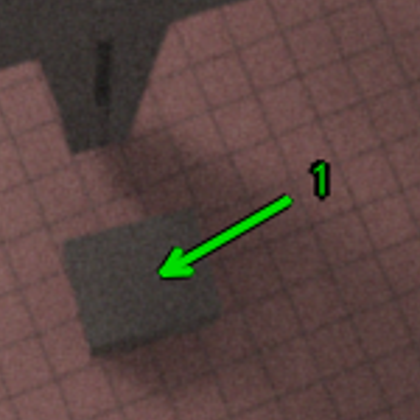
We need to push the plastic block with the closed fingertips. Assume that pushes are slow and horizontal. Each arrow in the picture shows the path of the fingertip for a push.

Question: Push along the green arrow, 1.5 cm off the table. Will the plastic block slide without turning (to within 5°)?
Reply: Yes.
